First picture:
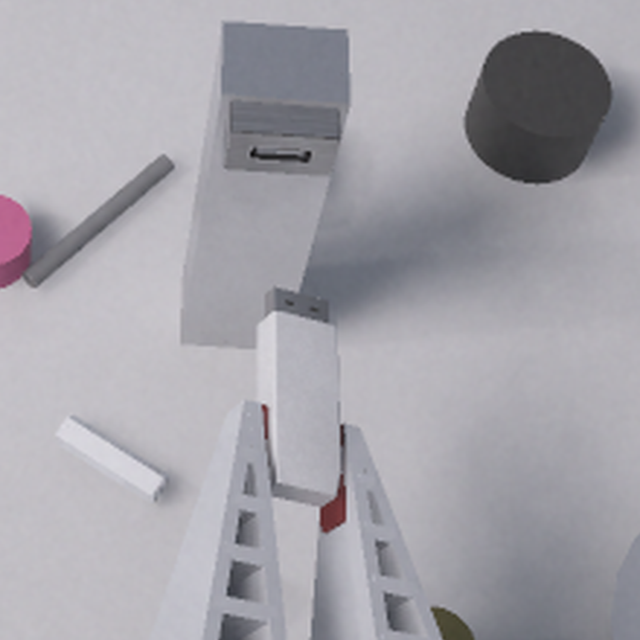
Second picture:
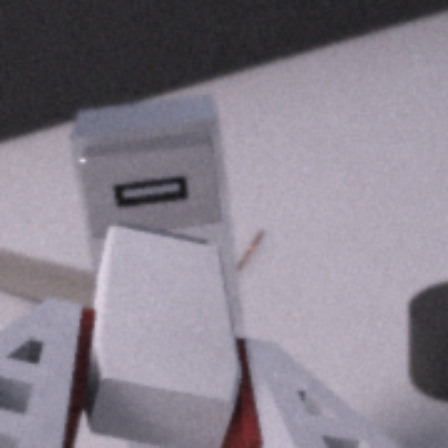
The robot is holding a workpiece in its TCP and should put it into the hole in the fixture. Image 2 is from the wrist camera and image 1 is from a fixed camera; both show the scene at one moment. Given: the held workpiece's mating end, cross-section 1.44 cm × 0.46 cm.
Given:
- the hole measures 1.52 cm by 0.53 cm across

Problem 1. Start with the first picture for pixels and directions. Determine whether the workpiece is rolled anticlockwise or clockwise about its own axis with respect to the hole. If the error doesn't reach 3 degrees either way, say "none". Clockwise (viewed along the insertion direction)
Clockwise

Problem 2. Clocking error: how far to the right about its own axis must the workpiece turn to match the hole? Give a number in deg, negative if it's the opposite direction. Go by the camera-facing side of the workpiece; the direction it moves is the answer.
-21

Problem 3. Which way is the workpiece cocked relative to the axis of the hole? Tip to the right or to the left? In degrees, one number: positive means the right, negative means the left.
0

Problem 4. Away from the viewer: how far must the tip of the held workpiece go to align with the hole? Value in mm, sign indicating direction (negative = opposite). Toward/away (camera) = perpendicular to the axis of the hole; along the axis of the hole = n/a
+6.6

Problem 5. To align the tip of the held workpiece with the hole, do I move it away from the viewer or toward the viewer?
Away
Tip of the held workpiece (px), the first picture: [296, 297]
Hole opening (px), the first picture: [280, 154]
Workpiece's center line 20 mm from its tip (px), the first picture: [297, 377]
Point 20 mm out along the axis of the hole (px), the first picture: [281, 224]
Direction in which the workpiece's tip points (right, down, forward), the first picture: [0.05, -0.79, 0.62]
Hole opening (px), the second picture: [151, 192]
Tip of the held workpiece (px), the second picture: [159, 242]
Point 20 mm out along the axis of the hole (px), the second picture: [150, 229]
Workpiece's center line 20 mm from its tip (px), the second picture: [159, 301]
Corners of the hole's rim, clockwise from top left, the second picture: [112, 184], [185, 175], [189, 199], [116, 208]
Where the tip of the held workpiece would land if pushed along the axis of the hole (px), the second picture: [158, 158]
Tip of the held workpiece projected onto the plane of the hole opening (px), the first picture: [294, 140]
